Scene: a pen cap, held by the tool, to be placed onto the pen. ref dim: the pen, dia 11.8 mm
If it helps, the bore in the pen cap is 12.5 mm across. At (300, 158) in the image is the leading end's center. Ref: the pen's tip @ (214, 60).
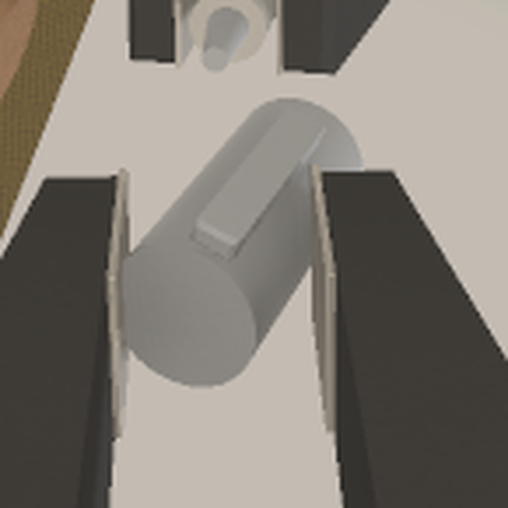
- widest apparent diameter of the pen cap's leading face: 135 px
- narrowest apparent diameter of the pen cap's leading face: 110 px
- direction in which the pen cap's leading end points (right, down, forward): [0.39, -0.29, 0.88]
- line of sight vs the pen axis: 26 degrees
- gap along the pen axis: 26.3 mm
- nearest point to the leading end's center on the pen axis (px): (177, 156)
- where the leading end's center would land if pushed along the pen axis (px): (322, 60)
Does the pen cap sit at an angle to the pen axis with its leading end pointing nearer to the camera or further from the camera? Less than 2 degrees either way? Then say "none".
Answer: nearer
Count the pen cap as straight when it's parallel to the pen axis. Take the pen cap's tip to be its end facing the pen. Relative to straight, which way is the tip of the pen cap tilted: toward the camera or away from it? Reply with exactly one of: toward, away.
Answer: toward
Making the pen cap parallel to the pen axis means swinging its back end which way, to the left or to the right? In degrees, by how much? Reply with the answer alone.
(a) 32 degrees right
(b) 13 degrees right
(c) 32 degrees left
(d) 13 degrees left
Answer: b
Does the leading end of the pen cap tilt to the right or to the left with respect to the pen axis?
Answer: right
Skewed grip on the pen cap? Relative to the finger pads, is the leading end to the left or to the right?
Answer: right
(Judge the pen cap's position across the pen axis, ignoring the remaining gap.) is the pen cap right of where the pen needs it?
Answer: yes
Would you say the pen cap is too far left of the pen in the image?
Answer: No
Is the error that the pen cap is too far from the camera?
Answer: No
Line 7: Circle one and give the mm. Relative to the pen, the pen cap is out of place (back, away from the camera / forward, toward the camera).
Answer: Forward, toward the camera, 4.6 mm
